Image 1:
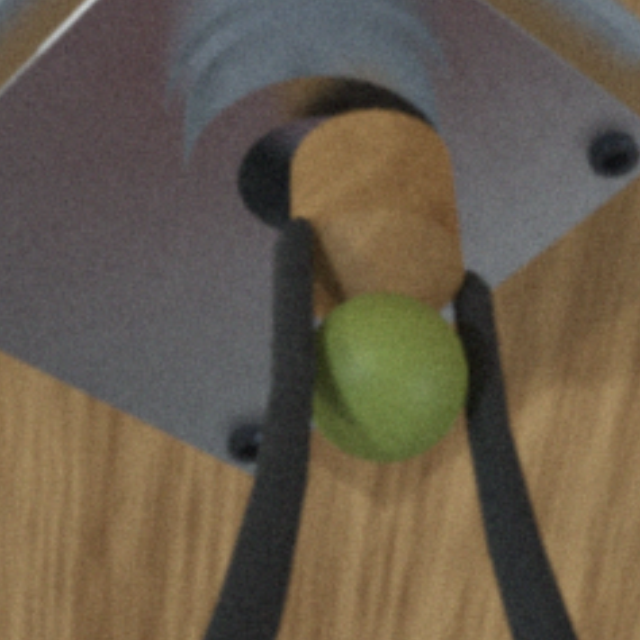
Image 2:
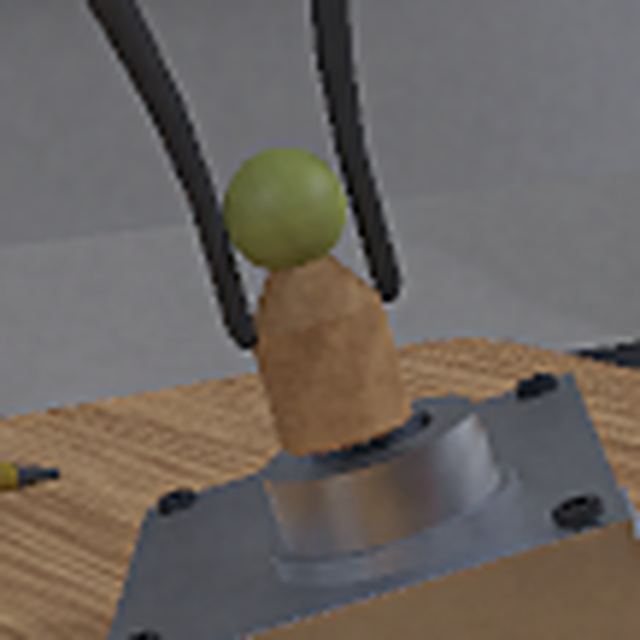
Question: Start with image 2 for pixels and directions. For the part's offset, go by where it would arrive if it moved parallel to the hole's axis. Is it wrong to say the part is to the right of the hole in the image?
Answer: Yes

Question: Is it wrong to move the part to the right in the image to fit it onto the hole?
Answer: No

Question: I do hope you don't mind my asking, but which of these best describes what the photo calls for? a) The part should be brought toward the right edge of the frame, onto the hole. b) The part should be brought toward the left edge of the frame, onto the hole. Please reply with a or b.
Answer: a

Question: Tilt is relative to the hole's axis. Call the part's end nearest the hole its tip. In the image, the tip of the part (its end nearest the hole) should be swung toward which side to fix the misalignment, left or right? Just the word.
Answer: right

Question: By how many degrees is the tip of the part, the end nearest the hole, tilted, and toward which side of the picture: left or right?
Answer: 3° to the left

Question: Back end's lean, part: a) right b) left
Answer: a

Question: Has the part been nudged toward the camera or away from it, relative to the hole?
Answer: Toward it

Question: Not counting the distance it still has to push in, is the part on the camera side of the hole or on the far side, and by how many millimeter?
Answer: On the camera side, 6.1 mm.
